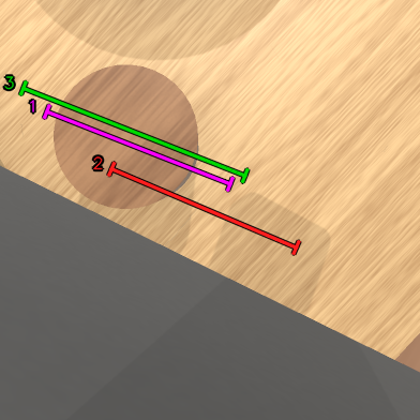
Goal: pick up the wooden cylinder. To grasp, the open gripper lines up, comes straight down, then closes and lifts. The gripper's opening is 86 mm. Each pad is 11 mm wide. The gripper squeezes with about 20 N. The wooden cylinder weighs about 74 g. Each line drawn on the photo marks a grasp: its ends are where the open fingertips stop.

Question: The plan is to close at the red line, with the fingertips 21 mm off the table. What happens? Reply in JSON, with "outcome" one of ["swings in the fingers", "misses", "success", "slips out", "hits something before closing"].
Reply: {"outcome": "hits something before closing"}
